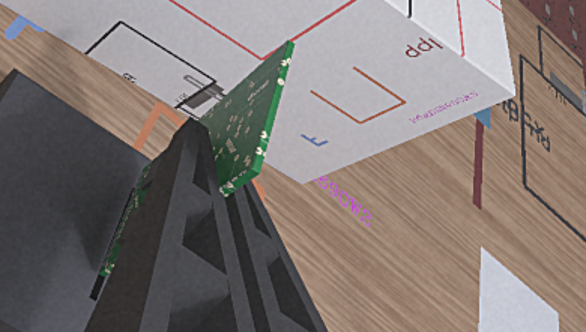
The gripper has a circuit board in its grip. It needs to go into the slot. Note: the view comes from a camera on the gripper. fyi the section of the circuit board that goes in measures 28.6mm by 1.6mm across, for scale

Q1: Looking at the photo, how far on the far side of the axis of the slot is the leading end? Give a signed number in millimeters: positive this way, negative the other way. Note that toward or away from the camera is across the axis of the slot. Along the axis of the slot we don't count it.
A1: 2.6
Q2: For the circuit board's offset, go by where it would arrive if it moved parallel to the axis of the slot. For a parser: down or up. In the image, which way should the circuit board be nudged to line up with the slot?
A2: down
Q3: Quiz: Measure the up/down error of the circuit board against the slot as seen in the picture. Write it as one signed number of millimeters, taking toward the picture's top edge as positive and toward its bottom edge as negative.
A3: +3.4 mm
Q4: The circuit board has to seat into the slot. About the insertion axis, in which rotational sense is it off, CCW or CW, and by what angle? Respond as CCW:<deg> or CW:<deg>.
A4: CW:2
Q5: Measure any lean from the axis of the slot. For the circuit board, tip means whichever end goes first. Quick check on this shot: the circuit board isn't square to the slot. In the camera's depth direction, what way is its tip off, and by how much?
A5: Away from the camera, 6°
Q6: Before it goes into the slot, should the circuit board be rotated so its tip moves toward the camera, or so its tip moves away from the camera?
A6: It should be rotated so its tip moves toward the camera.
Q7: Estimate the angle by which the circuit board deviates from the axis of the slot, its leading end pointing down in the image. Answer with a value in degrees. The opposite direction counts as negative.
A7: 5
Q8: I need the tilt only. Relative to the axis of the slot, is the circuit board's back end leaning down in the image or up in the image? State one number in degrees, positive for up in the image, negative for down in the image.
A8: 5
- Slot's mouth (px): [115, 240]
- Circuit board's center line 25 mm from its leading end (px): [168, 185]
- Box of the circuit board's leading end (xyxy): [98, 168, 148, 277]
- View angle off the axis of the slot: 31°
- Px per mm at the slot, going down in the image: 4.3
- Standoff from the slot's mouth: 3.1 mm
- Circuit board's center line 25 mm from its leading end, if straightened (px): [181, 191]
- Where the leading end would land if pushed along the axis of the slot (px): [118, 222]
